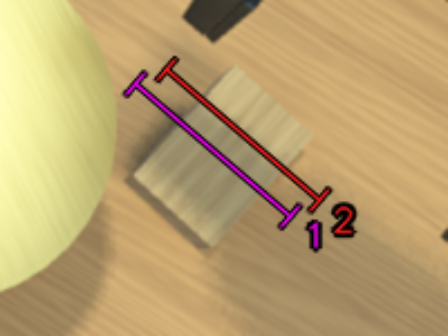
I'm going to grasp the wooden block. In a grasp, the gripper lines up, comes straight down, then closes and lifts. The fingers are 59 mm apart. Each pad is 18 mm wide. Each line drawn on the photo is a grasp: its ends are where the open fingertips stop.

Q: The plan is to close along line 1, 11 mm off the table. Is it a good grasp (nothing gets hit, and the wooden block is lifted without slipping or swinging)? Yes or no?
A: Yes
